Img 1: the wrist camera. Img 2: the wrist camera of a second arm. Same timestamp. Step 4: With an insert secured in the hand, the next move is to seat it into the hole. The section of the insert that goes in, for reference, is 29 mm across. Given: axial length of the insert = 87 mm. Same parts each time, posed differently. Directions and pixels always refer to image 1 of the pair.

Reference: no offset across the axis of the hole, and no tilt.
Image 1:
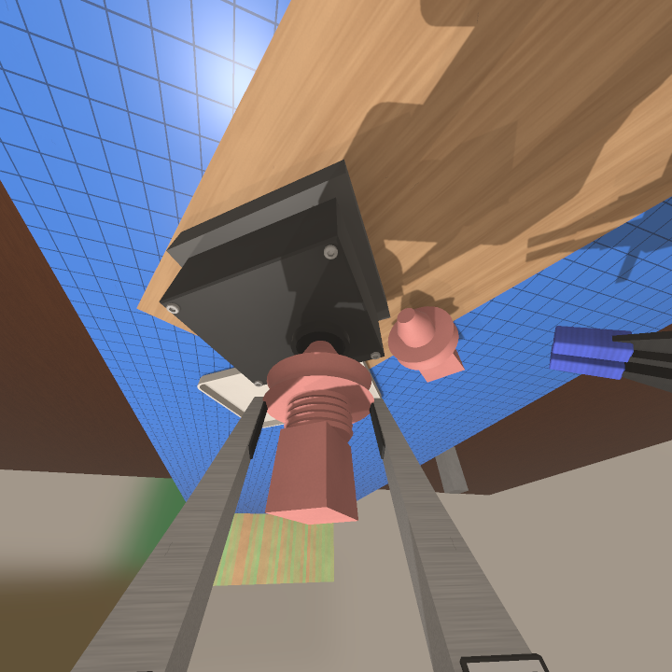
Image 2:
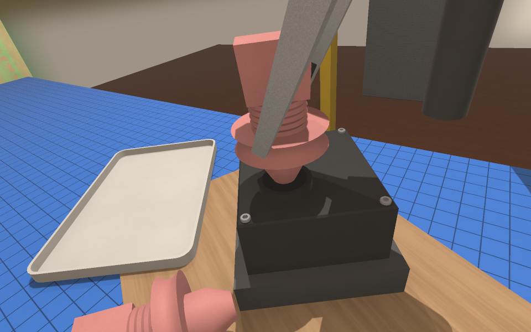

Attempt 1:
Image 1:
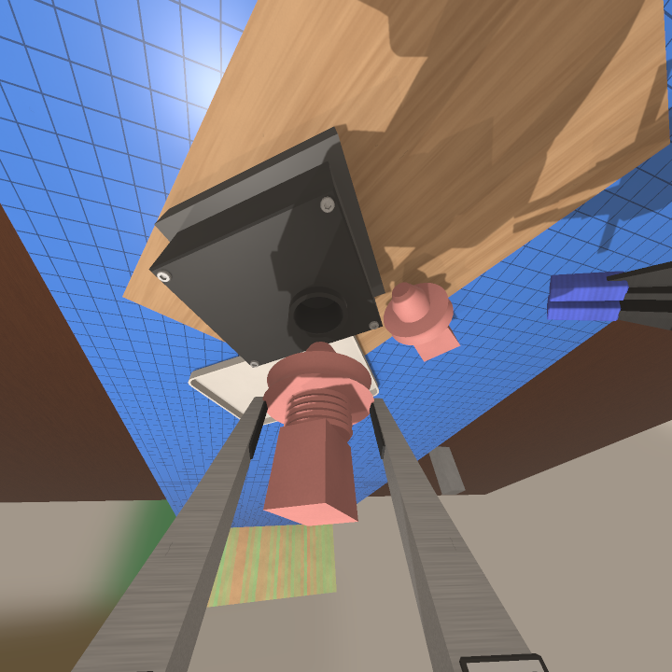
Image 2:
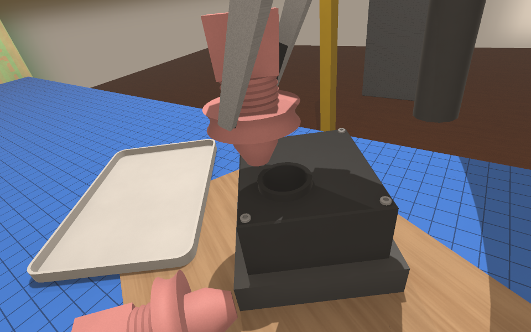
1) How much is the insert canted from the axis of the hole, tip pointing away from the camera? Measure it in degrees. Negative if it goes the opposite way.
0

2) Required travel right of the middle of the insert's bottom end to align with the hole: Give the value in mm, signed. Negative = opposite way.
-0.2

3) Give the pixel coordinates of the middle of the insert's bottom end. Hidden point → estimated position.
[320, 349]

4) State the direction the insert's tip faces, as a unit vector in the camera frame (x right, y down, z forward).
[-0.02, -0.71, 0.70]

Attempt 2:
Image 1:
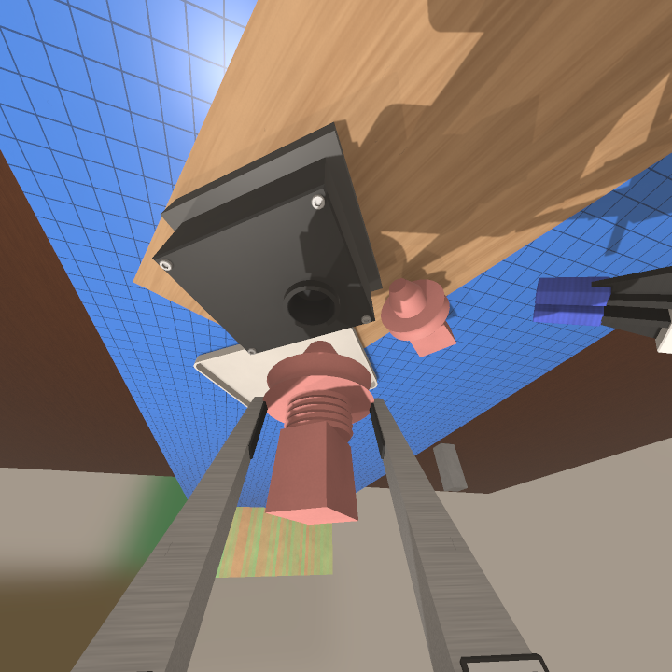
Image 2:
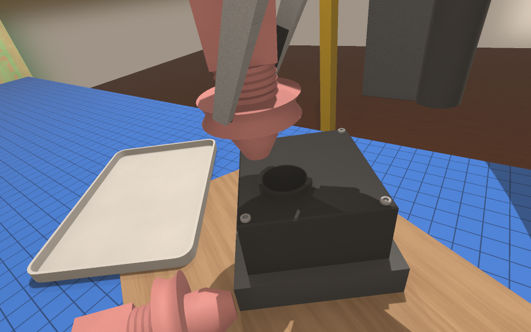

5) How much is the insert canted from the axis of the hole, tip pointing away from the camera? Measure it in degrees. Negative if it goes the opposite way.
0

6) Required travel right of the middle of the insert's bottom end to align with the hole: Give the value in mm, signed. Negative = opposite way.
-6.9

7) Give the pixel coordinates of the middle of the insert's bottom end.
[320, 348]

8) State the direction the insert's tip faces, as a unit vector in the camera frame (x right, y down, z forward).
[-0.02, -0.74, 0.67]

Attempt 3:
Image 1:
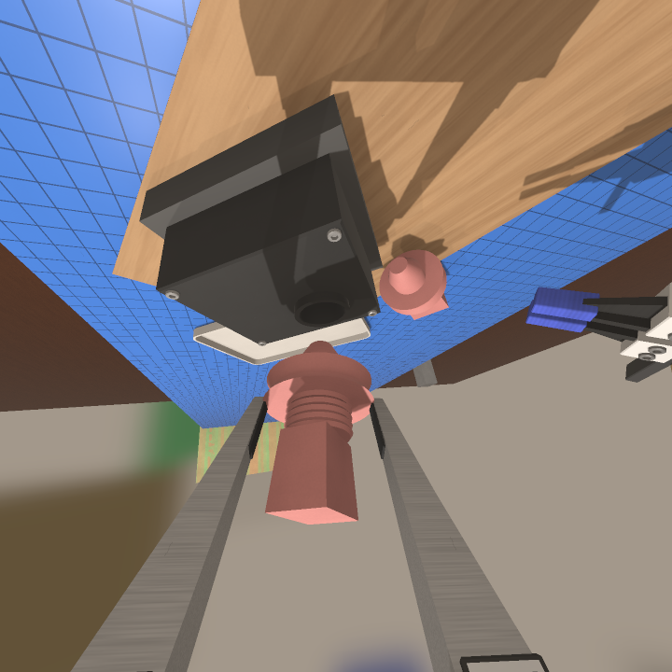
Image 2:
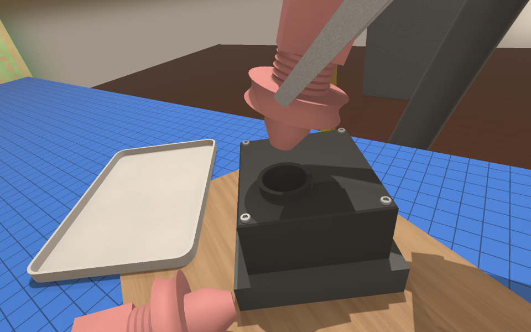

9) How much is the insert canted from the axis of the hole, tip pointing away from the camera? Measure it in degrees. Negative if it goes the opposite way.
19

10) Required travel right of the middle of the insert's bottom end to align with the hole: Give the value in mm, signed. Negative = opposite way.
3.8

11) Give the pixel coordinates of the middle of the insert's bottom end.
[320, 348]

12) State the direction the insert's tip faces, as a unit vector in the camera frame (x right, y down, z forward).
[-0.02, -0.74, 0.67]

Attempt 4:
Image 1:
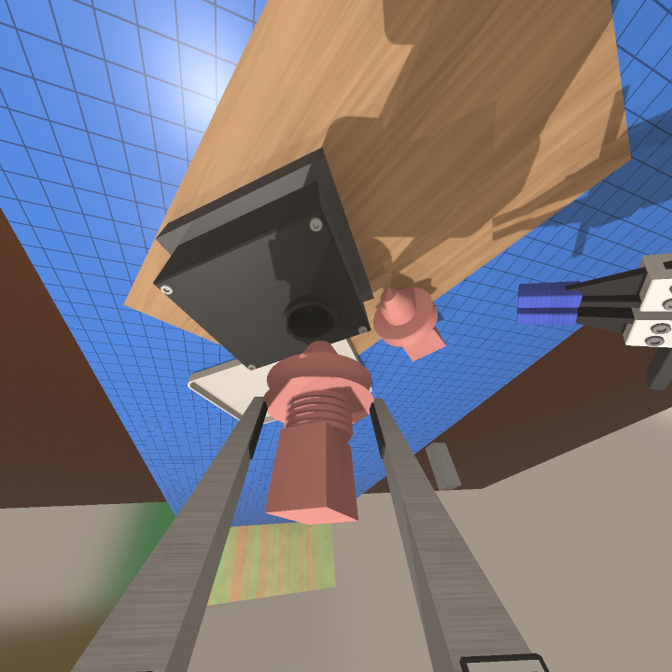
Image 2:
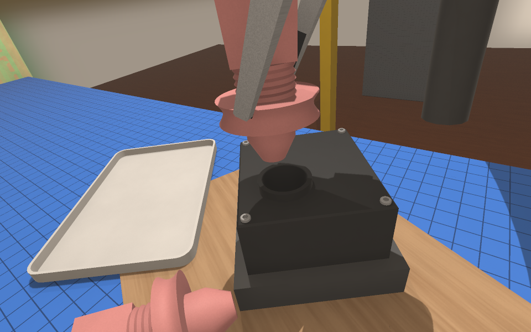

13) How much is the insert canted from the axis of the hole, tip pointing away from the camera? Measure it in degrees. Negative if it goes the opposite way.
-2

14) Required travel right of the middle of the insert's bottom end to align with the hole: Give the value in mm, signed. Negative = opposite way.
-5.2

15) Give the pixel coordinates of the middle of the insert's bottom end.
[320, 348]

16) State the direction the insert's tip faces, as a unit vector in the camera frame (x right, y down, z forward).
[-0.02, -0.74, 0.67]

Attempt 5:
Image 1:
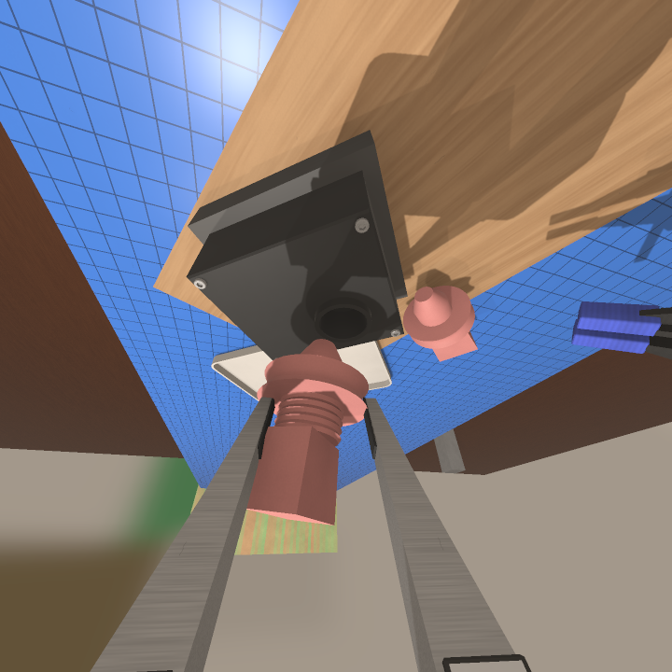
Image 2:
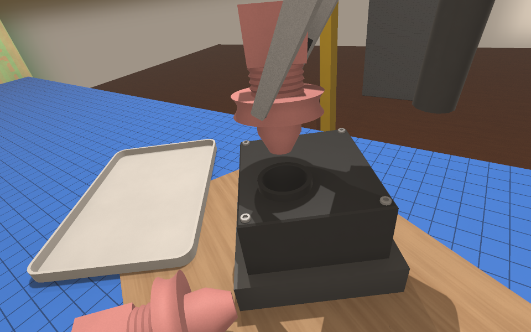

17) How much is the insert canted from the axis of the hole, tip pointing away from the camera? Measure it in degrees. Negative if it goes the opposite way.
0

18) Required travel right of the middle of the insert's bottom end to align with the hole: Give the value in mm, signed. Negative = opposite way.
12.6

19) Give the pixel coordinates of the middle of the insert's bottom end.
[323, 346]

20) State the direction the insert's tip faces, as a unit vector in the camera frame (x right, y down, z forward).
[0.12, -0.78, 0.62]
